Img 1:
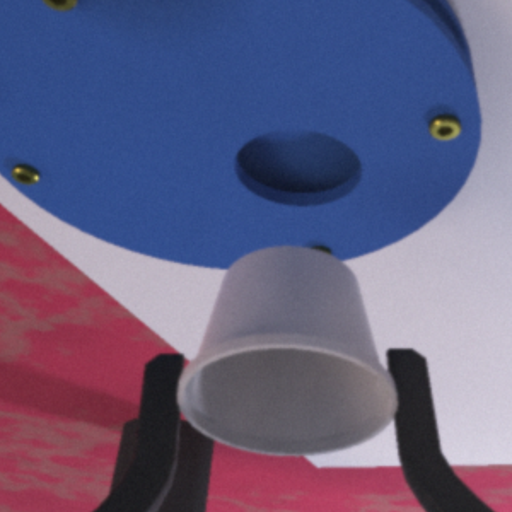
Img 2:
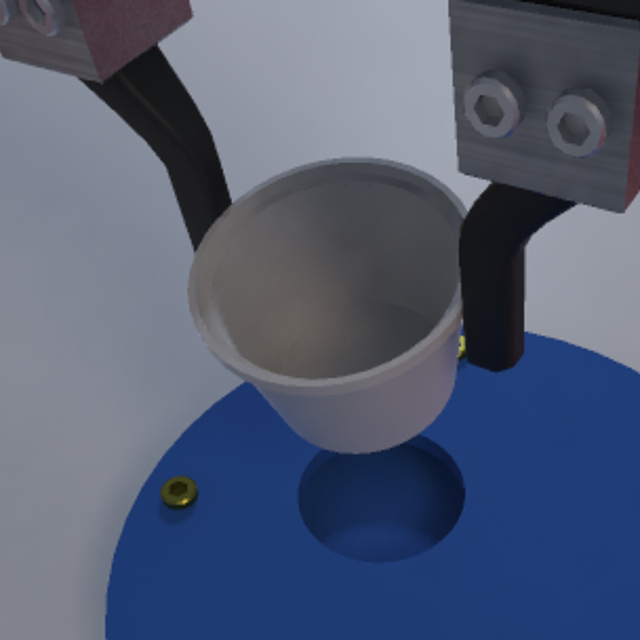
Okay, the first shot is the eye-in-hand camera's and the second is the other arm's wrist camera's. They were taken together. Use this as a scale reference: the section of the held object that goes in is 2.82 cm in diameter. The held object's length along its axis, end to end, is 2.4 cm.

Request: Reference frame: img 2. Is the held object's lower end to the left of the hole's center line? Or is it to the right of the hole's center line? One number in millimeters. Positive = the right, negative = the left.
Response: -1.4

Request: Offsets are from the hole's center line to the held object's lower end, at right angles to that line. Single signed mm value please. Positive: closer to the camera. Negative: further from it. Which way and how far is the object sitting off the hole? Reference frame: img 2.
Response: 1.6

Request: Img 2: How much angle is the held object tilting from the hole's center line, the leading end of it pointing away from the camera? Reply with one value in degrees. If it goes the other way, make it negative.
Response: 8

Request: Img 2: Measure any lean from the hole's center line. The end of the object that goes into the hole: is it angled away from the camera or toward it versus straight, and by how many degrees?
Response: Away from the camera, 8°

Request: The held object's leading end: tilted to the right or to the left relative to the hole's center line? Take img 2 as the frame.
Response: right

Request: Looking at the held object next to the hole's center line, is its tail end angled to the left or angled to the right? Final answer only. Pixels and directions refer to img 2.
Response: left
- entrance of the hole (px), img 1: [297, 170]
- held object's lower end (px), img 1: [290, 291]
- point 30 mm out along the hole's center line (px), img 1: [290, 286]
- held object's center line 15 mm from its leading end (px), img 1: [288, 357]
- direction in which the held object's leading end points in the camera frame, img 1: [0.03, -0.63, 0.77]
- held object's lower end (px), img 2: [364, 374]
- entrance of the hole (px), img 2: [381, 491]
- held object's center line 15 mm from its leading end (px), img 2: [345, 310]
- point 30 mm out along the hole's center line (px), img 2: [373, 376]
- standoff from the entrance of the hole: 32.1 mm
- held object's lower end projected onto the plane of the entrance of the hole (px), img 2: [374, 499]
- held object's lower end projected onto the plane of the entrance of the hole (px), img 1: [298, 165]
